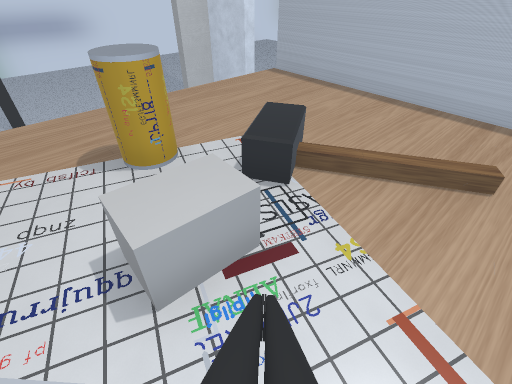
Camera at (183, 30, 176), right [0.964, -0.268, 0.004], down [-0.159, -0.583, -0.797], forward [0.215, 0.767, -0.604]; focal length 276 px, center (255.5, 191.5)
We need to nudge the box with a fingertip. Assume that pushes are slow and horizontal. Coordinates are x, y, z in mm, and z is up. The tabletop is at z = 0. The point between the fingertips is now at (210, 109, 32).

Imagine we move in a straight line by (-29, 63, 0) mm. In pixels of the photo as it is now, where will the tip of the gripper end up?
(198, 236)

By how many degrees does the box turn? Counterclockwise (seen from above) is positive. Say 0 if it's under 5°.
0

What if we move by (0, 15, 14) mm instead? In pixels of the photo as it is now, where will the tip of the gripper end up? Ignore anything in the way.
(256, 269)

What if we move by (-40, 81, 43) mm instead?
(170, 174)

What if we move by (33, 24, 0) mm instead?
(301, 261)

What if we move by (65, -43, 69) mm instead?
(490, 262)

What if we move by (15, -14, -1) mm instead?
(299, 325)

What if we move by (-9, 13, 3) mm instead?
(242, 288)
